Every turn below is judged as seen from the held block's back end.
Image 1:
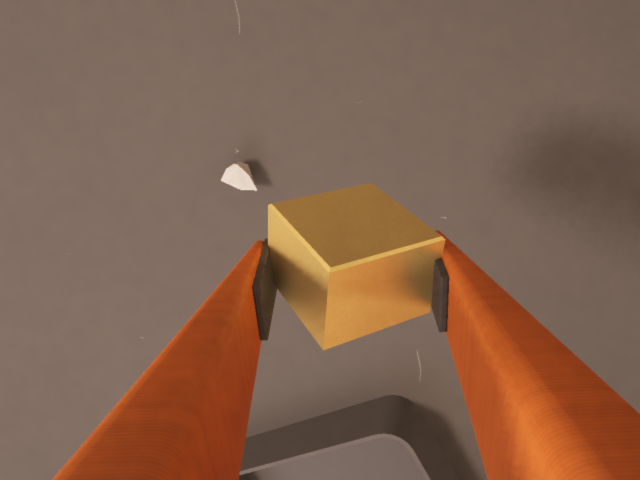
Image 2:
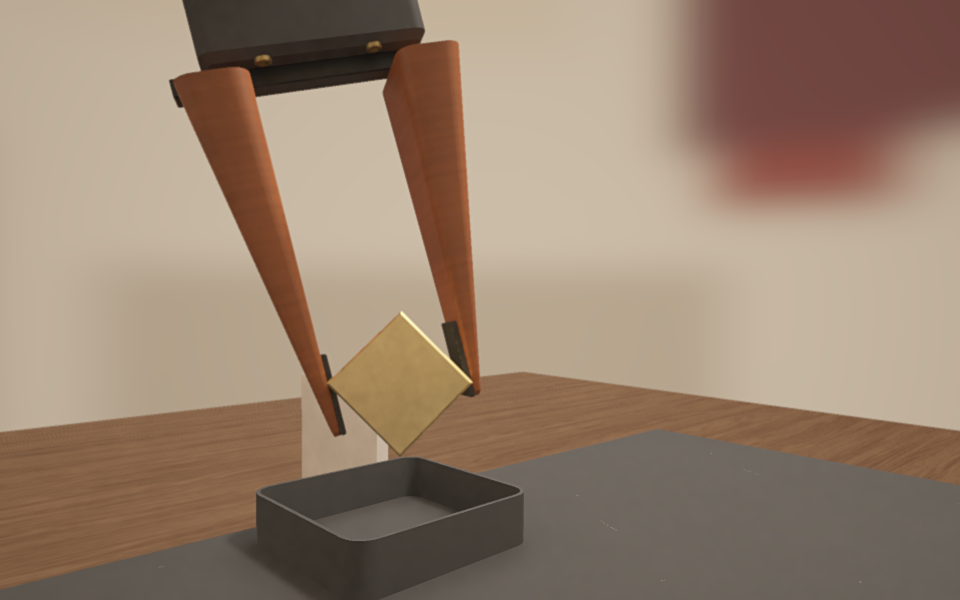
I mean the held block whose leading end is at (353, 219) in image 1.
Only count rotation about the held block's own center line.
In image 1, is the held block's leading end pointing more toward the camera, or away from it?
Toward
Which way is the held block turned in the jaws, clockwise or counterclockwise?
Clockwise
